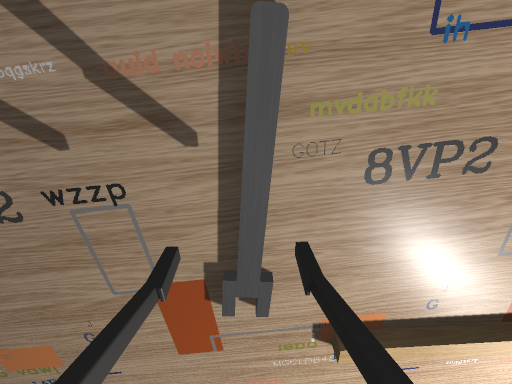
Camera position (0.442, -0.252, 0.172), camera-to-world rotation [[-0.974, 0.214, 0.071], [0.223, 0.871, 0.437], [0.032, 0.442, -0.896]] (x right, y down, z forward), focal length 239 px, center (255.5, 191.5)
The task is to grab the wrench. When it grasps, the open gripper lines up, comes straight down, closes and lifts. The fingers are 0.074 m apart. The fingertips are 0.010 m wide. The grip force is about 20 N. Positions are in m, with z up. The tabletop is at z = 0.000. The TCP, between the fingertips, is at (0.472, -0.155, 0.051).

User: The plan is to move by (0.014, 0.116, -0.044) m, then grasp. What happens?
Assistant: It swings in the fingers, since they grip too far from its center of mass.

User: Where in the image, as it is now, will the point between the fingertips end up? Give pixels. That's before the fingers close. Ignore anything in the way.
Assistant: (255, 310)

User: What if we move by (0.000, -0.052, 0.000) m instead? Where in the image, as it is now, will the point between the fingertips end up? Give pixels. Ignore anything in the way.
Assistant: (213, 176)

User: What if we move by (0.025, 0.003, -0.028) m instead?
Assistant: (207, 235)
